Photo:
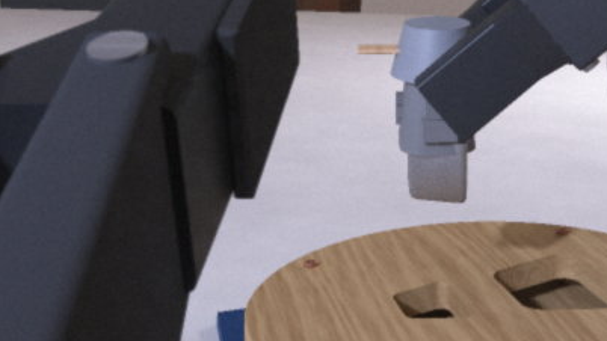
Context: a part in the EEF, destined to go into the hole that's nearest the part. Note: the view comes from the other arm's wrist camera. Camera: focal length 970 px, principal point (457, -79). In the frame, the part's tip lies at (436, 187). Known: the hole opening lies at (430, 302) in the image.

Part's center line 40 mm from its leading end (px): (437, 40)
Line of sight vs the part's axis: 69°
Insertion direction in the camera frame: [0.02, 1.00, -0.01]
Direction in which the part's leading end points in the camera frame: [-0.01, 0.99, 0.10]
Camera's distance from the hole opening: 27.1 cm
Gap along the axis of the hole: 27.9 mm
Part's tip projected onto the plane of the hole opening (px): (438, 292)

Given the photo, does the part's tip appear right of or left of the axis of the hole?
Right

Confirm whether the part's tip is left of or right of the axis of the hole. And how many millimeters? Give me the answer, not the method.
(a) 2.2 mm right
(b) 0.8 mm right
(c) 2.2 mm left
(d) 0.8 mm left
a

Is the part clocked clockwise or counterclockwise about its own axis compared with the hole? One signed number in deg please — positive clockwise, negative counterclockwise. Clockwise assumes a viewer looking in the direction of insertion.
13

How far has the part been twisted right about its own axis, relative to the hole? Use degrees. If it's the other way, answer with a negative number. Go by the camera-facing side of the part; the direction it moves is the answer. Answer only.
-13

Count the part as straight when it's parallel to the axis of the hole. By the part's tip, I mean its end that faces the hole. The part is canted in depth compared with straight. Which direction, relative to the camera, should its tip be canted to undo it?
Toward the camera

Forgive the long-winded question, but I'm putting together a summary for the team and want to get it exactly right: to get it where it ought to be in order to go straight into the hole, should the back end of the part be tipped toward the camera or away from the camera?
Away

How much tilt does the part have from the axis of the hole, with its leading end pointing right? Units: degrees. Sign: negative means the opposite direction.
-2

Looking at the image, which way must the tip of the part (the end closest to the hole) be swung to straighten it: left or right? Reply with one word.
right

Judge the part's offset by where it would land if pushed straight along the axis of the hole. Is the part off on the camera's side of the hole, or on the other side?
the other side

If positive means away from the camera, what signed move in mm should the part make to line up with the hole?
-6.6 mm
